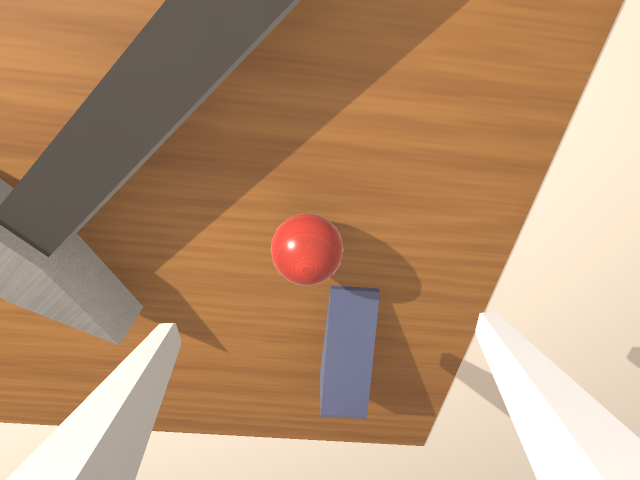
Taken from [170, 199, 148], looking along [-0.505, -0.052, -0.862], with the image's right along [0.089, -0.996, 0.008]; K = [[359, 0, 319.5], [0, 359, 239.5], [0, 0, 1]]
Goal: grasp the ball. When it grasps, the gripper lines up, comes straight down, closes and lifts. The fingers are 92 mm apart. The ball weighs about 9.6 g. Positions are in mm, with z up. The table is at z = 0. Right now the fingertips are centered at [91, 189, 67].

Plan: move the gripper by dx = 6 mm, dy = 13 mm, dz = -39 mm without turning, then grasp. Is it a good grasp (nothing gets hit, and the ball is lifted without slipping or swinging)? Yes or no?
No

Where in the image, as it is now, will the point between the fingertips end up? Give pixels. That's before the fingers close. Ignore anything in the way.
[293, 242]

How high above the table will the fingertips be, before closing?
27 mm

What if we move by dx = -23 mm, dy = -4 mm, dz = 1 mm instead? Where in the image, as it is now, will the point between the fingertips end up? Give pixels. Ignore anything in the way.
[332, 378]

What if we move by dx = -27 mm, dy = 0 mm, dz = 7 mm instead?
[319, 402]
